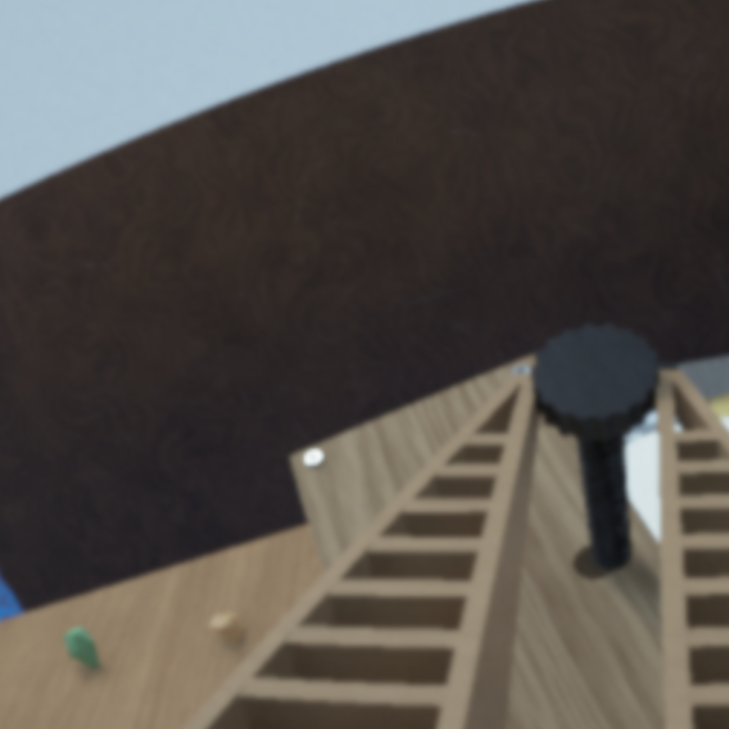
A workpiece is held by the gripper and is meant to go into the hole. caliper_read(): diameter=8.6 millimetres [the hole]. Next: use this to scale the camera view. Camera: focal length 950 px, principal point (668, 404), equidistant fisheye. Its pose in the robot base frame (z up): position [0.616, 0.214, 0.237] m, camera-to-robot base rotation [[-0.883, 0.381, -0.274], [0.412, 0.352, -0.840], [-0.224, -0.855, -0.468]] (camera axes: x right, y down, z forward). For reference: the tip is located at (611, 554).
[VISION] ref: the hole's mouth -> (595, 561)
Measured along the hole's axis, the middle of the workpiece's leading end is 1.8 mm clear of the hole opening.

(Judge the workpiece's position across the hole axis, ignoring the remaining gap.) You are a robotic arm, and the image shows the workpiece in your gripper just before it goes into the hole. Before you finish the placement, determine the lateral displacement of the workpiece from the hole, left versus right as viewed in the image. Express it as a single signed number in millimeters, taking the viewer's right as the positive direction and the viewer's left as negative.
+3.3 mm
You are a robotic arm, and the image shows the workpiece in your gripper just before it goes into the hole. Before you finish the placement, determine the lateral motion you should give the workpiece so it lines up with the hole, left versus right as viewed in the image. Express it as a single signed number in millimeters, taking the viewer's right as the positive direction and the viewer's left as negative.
-3.3 mm
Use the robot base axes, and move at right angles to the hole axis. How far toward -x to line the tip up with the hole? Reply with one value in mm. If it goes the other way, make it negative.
-3.1
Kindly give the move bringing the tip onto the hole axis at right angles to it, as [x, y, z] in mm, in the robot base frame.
[3.1, -1.4, 0.4]
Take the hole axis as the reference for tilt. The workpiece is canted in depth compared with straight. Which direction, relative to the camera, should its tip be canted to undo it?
Toward the camera
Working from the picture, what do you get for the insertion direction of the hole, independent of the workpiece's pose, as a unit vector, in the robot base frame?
[0.00, -0.29, -0.96]
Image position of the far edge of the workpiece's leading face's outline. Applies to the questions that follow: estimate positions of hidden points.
(607, 537)
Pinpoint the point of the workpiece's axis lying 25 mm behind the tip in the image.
(604, 476)
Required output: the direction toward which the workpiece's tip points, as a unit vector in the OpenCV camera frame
[0.00, 0.65, 0.76]
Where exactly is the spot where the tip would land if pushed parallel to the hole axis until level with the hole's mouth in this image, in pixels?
(613, 559)
